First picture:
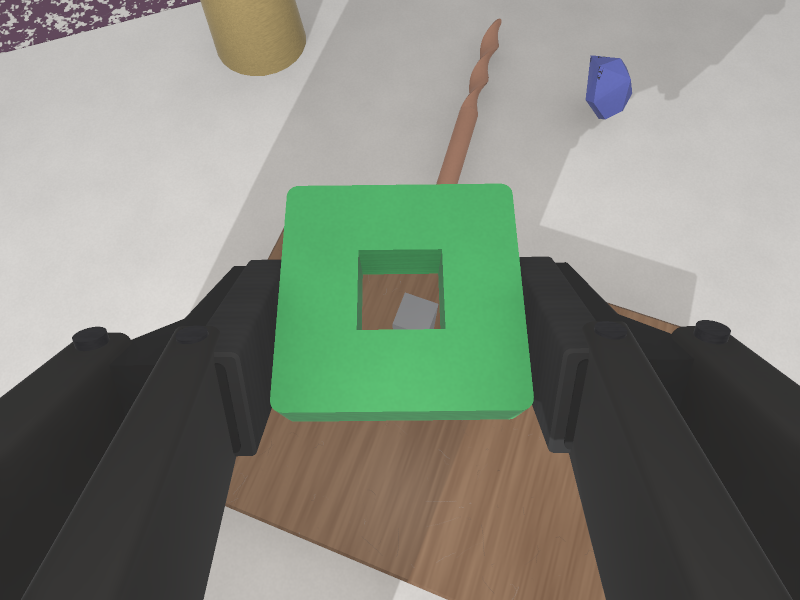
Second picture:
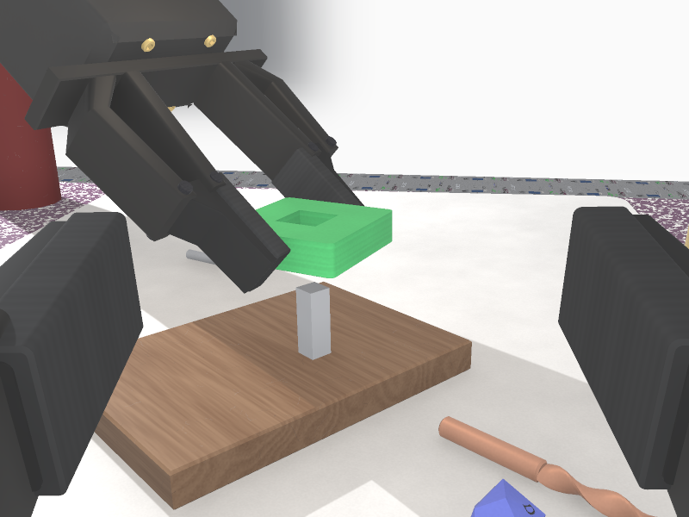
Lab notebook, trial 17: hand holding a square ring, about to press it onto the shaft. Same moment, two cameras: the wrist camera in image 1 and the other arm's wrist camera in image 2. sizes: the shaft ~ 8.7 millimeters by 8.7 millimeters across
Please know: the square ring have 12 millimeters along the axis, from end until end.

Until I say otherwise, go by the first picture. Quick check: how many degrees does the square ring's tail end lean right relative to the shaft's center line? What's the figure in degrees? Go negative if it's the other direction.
0
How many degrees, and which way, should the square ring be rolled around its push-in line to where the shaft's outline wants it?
21° clockwise.
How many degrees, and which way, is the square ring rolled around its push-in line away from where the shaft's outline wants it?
21° counterclockwise.
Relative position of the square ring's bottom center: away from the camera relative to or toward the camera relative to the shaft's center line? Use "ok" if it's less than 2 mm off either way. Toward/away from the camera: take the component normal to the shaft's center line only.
toward
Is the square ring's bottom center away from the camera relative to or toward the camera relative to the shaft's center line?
toward
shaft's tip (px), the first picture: (415, 313)
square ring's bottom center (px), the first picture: (400, 309)
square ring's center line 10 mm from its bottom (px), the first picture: (400, 292)
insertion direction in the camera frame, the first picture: [0.01, 0.36, 0.93]
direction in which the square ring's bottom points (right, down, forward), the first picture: [0.01, 0.36, 0.93]
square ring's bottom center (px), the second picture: (308, 249)
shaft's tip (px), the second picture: (312, 287)
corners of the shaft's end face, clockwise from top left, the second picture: (295, 287), (314, 281), (329, 287), (310, 293)
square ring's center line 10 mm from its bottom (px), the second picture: (307, 223)
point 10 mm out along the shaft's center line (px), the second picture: (311, 261)
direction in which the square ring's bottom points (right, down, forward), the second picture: [0.01, 0.94, 0.33]
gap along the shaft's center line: 12.9 mm
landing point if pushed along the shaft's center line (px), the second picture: (309, 283)
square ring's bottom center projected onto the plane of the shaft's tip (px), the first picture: (401, 327)
